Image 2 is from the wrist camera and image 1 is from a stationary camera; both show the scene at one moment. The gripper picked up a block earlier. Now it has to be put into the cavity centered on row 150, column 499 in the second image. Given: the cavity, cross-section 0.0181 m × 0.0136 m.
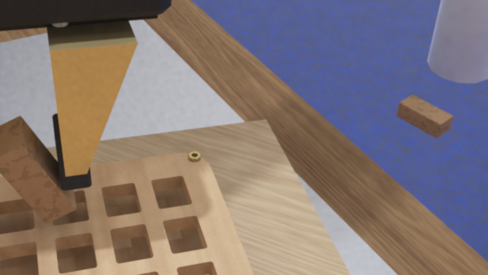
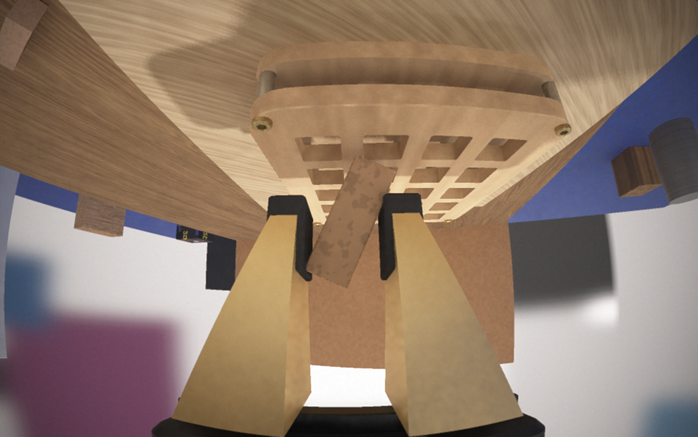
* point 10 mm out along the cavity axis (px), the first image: (171, 172)
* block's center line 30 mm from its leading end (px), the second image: (335, 259)
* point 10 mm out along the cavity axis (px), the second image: (505, 178)
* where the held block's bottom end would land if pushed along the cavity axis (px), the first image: (61, 214)
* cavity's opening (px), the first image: (171, 191)
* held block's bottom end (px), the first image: (59, 201)
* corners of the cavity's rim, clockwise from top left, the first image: (150, 180), (182, 175), (192, 204), (159, 209)

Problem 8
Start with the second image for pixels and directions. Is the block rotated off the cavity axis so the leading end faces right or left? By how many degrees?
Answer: right, 23.5°

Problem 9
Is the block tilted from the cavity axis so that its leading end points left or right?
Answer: right
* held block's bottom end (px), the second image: (373, 172)

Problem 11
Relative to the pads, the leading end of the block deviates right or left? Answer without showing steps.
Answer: right
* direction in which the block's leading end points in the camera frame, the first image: [0.34, 0.66, 0.67]
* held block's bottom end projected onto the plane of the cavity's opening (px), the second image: (372, 153)
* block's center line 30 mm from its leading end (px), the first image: (15, 149)
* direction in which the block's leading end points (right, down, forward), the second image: [0.40, -0.90, 0.18]

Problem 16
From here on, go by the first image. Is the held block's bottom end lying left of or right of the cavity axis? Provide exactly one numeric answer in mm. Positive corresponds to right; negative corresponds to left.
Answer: -43.4
